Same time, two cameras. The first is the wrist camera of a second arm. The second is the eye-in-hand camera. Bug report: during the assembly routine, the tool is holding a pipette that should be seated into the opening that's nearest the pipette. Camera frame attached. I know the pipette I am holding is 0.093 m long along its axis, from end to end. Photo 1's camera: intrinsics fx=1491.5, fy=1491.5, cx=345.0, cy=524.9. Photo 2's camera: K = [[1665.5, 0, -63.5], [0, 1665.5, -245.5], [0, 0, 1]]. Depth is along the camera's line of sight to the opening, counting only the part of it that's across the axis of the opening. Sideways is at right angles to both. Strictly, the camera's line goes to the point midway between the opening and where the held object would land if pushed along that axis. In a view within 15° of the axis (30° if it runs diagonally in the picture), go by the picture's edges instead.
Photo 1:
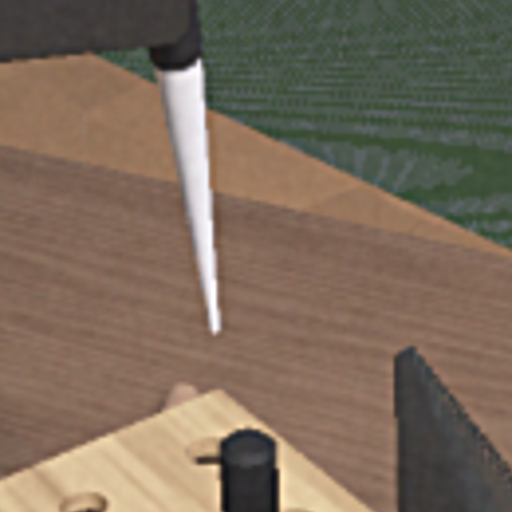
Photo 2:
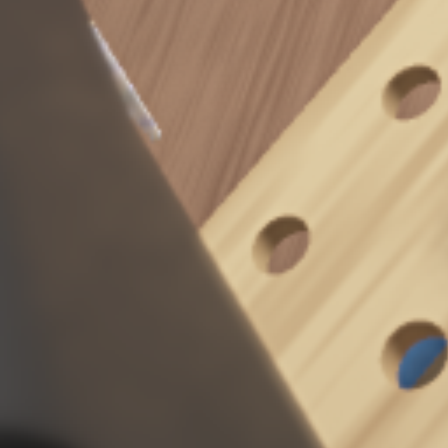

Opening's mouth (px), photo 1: (208, 451)
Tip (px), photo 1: (214, 329)
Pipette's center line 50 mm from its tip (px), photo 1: (177, 60)
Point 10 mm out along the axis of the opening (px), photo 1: (205, 404)
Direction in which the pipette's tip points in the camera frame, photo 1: [0.04, 0.65, 0.75]
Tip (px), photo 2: (156, 136)
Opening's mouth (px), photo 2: (280, 244)
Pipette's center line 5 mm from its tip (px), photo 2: (138, 112)
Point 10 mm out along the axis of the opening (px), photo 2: (237, 201)
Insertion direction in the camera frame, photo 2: [0.61, 0.65, 0.44]
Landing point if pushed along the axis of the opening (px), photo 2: (258, 238)
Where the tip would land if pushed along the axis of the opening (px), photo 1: (221, 441)
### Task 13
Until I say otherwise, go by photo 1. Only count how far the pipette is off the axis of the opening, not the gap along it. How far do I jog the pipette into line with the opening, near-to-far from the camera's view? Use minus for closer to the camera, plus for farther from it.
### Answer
-3 mm
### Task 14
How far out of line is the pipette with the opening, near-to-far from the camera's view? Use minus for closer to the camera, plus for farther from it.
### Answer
+3 mm
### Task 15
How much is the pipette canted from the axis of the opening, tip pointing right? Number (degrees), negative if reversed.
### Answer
4
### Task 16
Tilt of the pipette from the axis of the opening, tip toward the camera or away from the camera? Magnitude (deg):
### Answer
Away, 9°
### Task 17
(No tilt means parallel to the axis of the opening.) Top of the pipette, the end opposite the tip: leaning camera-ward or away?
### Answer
Camera-ward
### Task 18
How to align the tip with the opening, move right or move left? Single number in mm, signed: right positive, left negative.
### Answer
-2
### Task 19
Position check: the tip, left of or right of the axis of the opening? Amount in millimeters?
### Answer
Right, 2 mm
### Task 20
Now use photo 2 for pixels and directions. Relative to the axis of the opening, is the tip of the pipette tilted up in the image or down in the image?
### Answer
Down
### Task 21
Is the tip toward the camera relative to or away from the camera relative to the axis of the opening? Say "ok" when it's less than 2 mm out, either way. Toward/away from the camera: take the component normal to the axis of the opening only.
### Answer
Away
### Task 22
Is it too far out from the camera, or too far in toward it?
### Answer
Too far out from the camera, 3 mm.
